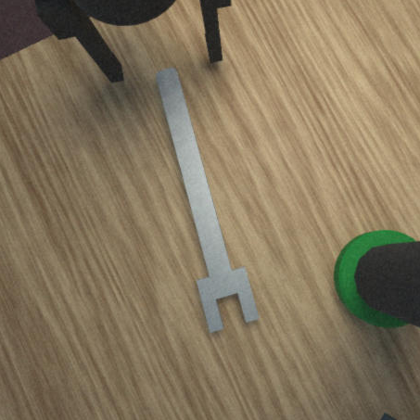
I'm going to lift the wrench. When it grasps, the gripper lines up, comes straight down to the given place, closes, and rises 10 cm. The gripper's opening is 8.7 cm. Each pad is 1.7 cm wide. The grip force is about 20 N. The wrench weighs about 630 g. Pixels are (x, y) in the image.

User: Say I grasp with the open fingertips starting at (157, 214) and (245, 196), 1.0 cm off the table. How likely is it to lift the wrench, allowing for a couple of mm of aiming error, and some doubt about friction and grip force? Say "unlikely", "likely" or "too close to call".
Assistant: likely
